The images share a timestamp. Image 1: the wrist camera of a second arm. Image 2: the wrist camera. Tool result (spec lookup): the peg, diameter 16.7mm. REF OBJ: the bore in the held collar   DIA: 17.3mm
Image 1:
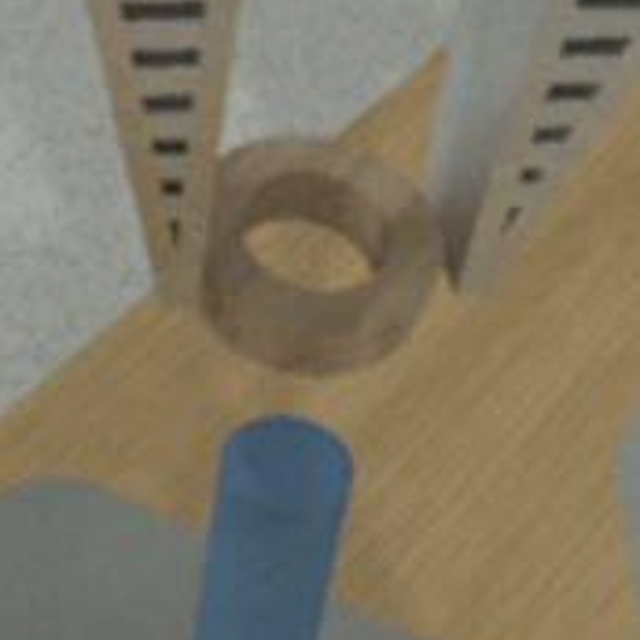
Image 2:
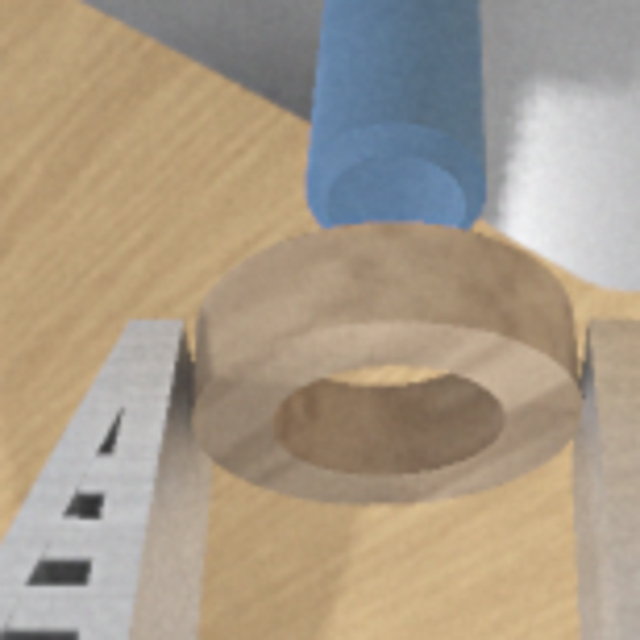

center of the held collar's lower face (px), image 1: [300, 277]
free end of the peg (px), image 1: [288, 451]
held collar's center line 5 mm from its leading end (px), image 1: [309, 248]
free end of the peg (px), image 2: [395, 207]
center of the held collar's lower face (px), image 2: [384, 330]
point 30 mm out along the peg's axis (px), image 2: [387, 475]
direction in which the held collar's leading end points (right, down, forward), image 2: [-0.05, -0.91, 0.42]
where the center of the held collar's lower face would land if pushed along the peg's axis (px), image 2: [391, 148]
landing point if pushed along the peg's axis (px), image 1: [277, 411]
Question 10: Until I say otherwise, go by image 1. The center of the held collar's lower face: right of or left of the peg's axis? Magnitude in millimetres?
left, 2.3 mm
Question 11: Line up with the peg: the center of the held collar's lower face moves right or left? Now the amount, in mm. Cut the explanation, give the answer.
right, 2.3 mm
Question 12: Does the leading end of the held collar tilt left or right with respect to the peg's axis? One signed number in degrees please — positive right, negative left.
-6
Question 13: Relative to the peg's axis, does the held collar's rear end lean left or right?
right
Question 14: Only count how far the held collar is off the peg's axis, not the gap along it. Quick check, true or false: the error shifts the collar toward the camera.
False
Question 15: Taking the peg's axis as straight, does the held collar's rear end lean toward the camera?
yes
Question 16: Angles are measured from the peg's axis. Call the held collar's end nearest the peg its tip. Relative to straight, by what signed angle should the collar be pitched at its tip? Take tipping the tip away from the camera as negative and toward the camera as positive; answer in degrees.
+9°
